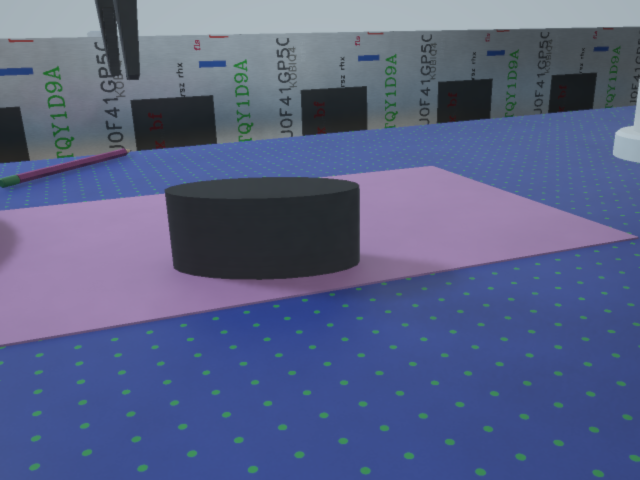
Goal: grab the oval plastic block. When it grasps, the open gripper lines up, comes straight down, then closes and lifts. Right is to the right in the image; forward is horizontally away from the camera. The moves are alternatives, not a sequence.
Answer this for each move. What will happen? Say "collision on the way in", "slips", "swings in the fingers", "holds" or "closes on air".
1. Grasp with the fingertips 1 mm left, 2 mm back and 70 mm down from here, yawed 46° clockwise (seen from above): collision on the way in
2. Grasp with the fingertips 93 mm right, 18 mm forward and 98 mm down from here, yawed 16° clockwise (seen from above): collision on the way in
